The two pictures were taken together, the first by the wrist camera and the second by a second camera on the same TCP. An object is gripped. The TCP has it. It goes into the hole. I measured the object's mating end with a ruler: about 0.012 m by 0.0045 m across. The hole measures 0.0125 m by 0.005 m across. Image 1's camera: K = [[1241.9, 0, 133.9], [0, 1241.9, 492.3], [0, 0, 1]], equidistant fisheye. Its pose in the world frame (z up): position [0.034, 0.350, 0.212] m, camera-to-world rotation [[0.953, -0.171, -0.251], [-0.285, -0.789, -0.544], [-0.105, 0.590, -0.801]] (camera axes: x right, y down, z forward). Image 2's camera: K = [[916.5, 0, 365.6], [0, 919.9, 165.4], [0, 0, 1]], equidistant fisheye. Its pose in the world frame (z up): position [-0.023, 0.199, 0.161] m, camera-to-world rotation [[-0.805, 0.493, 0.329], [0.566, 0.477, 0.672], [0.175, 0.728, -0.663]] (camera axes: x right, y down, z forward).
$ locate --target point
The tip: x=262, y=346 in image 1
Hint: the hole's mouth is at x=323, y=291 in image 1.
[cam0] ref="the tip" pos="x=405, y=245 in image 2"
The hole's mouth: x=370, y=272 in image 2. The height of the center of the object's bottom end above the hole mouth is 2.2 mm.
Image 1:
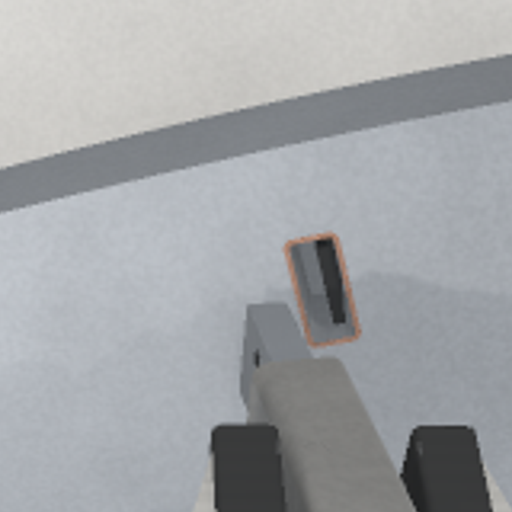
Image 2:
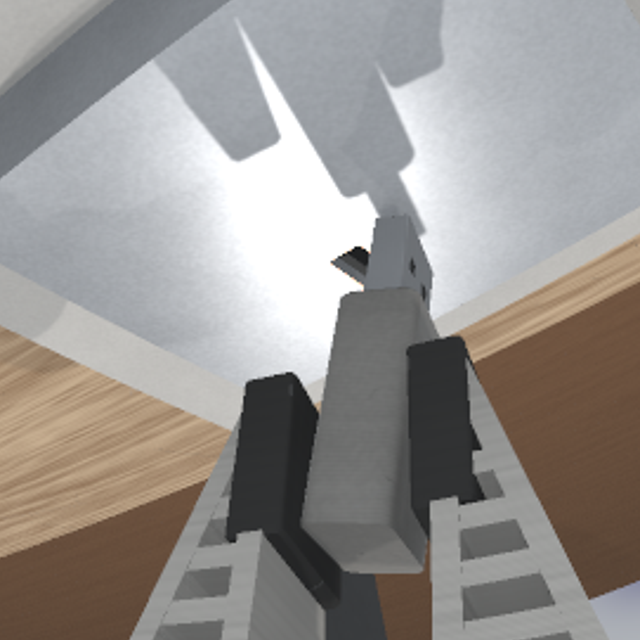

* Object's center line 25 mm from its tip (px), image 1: x=327, y=499
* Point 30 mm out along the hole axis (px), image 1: x=330, y=444
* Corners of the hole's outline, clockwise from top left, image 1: x=287, y=245, x=333, y=236, x=356, y=335, x=313, y=344
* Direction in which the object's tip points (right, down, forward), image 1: [-0.18, -0.67, 0.72]
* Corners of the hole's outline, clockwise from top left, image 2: x=328, y=261, x=358, y=244, x=410, y=281, x=381, y=297
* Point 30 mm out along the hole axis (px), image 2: x=415, y=475
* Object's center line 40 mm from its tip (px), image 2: x=364, y=545
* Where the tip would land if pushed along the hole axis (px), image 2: x=401, y=231
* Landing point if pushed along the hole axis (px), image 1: x=262, y=336
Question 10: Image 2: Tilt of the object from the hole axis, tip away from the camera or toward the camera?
Away
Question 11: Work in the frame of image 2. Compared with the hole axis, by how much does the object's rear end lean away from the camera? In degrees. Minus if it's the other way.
-4
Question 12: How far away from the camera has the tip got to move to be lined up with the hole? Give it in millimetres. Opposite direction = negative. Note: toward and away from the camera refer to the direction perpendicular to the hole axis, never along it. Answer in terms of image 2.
7.1
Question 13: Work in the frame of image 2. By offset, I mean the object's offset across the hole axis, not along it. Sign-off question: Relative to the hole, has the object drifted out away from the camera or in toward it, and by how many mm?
In toward the camera, 7.1 mm
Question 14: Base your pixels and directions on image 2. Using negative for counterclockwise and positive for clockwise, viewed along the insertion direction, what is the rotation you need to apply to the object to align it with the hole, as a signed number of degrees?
-18°
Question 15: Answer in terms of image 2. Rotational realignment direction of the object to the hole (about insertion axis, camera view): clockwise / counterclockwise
counterclockwise
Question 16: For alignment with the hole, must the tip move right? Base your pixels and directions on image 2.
No
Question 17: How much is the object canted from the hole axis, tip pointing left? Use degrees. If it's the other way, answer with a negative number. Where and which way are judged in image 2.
-17
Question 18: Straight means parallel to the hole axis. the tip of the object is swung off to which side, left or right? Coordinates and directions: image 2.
right
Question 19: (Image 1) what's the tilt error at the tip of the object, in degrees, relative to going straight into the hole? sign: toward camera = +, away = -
+8°
